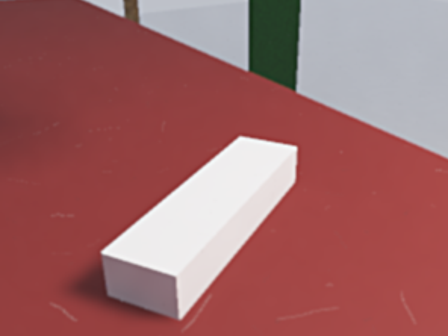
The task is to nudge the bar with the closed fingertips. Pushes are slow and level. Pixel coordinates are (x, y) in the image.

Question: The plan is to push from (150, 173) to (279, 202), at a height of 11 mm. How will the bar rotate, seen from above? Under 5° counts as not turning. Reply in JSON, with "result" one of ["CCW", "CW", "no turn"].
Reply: {"result": "CW"}
